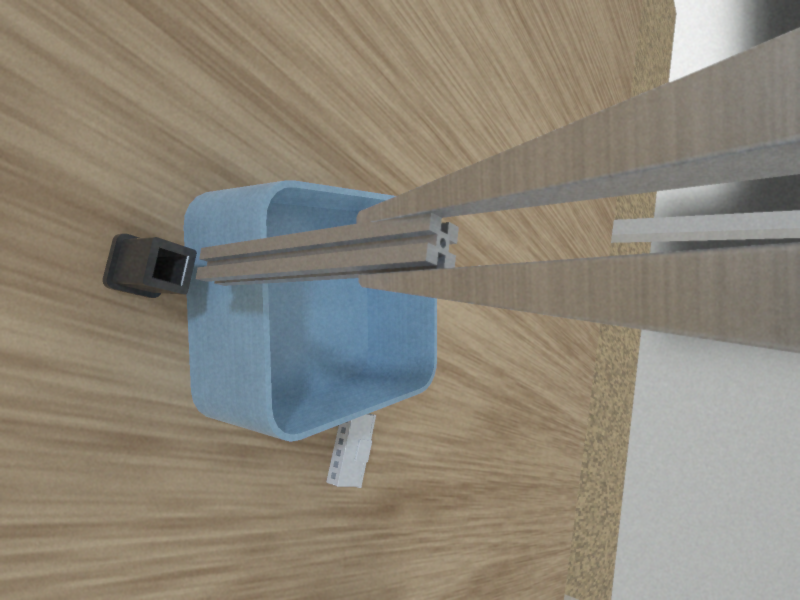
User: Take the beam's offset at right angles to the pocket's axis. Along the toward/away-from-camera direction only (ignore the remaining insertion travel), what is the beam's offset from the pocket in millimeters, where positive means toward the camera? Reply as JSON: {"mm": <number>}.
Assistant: {"mm": -1.4}

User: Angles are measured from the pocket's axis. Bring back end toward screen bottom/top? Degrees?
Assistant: Toward screen bottom, 3°

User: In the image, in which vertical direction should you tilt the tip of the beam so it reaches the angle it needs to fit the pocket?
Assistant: Up

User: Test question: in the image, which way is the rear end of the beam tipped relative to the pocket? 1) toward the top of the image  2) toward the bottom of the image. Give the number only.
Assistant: 1

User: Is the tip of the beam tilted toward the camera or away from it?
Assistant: away

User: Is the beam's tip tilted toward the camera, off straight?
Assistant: No.

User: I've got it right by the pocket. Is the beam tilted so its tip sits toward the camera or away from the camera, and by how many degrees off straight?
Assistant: Tip away from the camera, 4°

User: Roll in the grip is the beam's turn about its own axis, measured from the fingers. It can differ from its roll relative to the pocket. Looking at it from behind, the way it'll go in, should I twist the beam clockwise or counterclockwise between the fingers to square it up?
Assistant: counterclockwise

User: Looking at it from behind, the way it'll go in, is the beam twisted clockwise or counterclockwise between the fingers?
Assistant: clockwise
